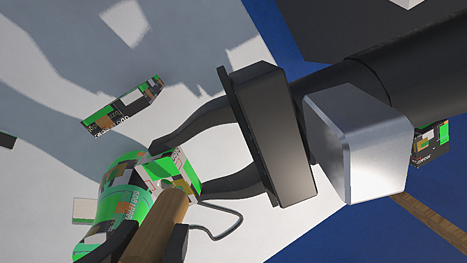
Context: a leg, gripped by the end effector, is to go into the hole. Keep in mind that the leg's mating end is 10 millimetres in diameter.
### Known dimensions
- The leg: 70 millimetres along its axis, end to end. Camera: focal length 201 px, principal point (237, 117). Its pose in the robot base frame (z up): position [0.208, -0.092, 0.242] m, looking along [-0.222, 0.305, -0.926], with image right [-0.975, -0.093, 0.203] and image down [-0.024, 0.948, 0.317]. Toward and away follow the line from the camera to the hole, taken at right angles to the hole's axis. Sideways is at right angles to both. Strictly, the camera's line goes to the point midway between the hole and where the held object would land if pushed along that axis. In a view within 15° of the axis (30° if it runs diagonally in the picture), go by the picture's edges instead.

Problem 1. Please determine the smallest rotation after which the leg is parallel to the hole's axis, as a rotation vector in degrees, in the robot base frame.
[-20, 4, 4]

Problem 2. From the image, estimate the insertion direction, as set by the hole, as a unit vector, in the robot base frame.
[-0.24, -0.14, -0.96]

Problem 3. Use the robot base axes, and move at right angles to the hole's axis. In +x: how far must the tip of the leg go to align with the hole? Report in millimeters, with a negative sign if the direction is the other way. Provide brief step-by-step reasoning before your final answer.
Move right ≈ -11.5 mm, along [-0.91, 0.36, 0.18]
Move away from the camera ≈ 5.4 mm, along [0.32, 0.92, -0.21]
x: -11.5 × -0.91 + 5.4 × 0.32 = 12.2 mm
=> 12.2

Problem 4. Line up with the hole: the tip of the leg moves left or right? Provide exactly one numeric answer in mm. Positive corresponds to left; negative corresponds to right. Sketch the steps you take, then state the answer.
Tip at (177, 193), hole at (165, 185)
Gap along the axis ≈ 7.6 mm
Pushed straight in, it lands at (181, 186)
Its miss has a component of 14.9 px right
Scale that way ≈ 1.3 px/mm
Offset = 14.9 / 1.3 = 11.5 mm
=> 11.5

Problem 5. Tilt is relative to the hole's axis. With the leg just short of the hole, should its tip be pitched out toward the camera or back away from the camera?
Out toward the camera

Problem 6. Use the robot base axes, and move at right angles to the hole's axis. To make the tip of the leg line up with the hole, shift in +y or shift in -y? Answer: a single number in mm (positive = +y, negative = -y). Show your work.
Move right ≈ -11.5 mm, along [-0.91, 0.36, 0.18]
Move away from the camera ≈ 5.4 mm, along [0.32, 0.92, -0.21]
y: -11.5 × 0.36 + 5.4 × 0.92 = 0.8 mm
=> 0.8
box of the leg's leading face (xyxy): [171, 187, 184, 199]
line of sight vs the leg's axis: 29°
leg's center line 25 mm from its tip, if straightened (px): (165, 223)
